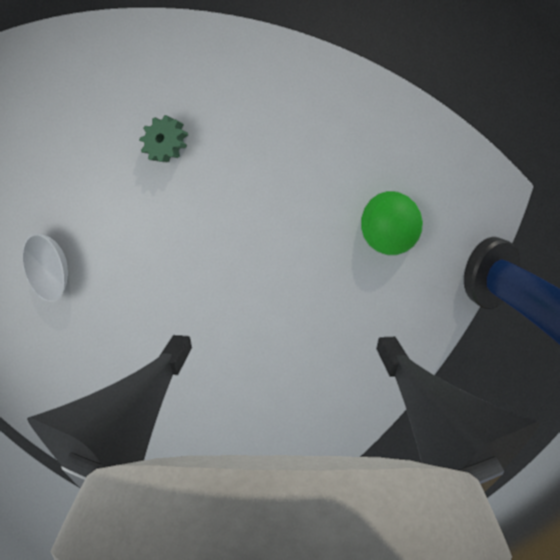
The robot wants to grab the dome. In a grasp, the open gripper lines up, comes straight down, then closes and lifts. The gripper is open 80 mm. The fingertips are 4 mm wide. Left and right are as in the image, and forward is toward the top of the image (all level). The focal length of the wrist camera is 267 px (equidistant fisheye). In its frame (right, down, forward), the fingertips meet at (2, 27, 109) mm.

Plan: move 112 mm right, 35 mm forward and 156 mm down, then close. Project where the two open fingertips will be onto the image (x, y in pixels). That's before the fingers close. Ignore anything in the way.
(360, 217) and (432, 222)

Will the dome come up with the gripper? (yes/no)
yes

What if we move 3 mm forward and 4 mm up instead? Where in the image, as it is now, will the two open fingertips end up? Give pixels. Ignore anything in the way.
(188, 341) and (380, 343)

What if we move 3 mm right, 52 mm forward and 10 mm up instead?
(171, 223) and (412, 225)

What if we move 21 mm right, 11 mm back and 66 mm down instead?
(256, 302) and (374, 302)

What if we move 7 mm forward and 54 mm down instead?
(218, 282) and (351, 283)
